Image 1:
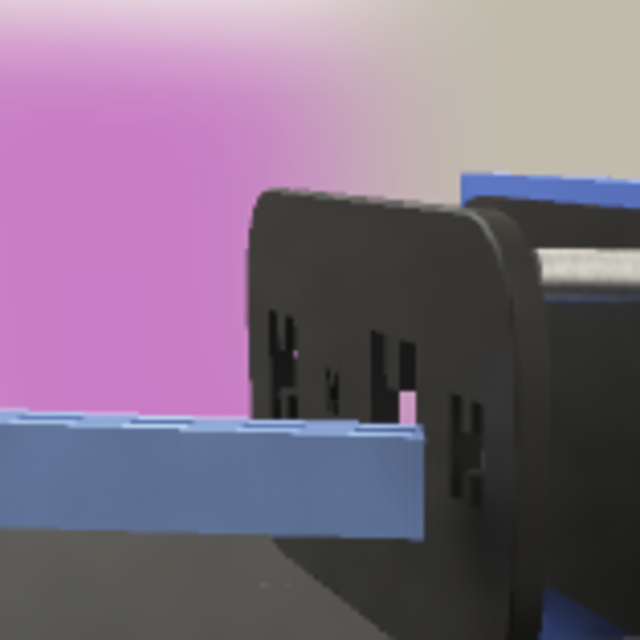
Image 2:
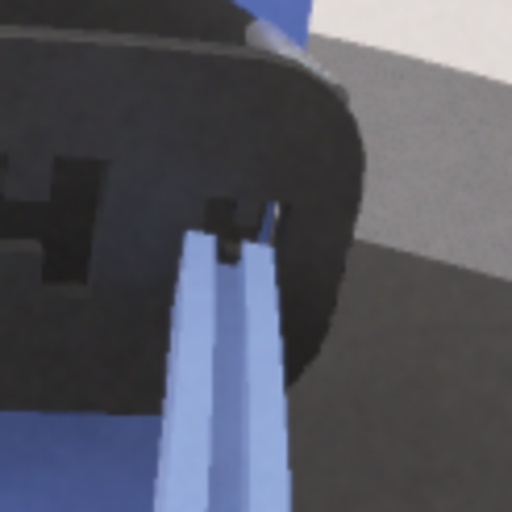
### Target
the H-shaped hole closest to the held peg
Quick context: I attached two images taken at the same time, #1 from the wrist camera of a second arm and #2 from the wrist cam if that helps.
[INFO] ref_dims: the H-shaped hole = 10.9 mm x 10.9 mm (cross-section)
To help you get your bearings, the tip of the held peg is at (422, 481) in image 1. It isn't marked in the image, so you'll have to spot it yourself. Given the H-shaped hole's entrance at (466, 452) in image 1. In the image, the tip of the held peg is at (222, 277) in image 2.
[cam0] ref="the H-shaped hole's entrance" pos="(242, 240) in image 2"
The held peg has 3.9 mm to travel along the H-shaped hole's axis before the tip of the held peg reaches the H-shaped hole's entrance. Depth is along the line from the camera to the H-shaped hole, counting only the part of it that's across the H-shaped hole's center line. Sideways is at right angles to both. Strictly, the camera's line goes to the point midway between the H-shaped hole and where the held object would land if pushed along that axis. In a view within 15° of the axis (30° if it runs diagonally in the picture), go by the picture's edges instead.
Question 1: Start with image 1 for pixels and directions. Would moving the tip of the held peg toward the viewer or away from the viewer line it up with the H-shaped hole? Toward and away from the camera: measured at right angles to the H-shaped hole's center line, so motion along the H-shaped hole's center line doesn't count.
toward

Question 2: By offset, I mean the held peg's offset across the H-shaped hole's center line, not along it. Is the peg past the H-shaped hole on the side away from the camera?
Yes

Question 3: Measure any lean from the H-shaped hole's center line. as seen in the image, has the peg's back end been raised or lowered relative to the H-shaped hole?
it's been raised.

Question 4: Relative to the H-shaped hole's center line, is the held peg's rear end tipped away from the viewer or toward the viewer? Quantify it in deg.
15 deg away
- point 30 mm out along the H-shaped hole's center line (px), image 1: (183, 457)
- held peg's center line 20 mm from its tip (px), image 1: (234, 475)
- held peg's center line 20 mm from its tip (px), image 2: (221, 356)
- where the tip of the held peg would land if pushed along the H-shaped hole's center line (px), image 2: (213, 263)
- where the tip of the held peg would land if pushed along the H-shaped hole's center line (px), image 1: (457, 480)

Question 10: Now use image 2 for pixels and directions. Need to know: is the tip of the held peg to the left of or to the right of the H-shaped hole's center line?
left

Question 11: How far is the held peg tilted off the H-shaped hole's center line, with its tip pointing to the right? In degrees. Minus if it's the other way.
12

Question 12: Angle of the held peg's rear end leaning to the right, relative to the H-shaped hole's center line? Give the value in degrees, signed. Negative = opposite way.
-12
